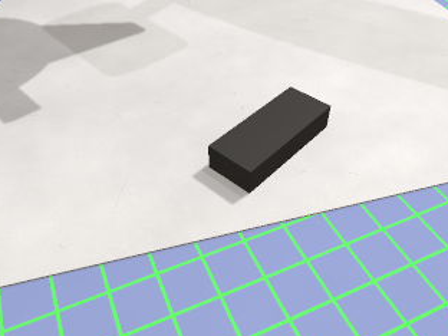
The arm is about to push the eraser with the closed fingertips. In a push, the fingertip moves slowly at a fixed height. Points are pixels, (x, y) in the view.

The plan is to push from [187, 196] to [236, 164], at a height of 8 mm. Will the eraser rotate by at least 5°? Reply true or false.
false
